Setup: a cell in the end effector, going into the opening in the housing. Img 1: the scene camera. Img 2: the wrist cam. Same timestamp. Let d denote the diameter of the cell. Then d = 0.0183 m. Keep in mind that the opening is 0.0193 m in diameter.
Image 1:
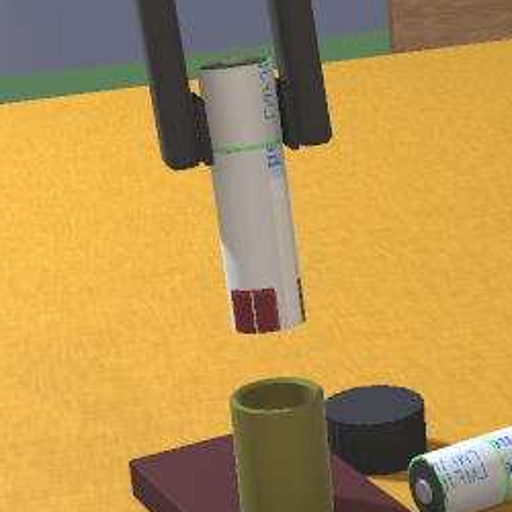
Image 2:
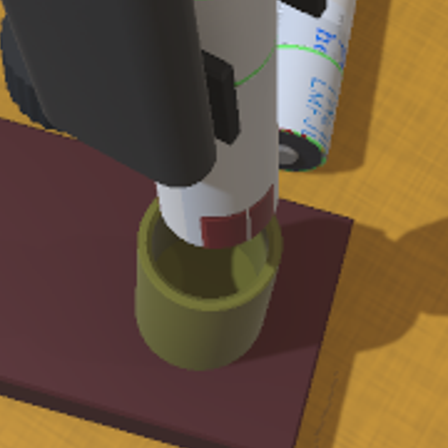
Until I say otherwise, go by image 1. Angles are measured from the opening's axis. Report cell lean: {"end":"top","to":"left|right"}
{"end":"top","to":"left"}
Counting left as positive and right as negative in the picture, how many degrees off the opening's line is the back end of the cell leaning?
2°
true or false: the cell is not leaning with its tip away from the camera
true
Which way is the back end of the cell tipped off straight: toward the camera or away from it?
The back end is tipped away from the camera.
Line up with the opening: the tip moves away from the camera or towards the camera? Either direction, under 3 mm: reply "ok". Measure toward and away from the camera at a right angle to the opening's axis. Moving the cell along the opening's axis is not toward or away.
ok
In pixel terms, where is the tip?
x=269, y=324
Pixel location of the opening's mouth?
x=276, y=393
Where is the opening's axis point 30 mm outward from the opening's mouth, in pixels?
x=265, y=280
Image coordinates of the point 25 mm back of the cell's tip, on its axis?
x=256, y=226
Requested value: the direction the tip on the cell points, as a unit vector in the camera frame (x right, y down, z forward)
[0.14, 0.96, 0.23]
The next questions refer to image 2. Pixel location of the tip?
x=218, y=194
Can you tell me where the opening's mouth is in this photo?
x=210, y=241
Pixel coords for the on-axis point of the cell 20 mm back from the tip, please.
x=212, y=130
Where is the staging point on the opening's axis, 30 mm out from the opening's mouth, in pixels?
x=223, y=161
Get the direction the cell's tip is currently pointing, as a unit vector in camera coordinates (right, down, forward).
[-0.03, 0.53, 0.85]
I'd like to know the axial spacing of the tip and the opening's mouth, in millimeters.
19
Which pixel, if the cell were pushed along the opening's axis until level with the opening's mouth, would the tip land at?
x=211, y=241
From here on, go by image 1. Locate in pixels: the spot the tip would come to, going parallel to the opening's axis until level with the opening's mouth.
x=276, y=394
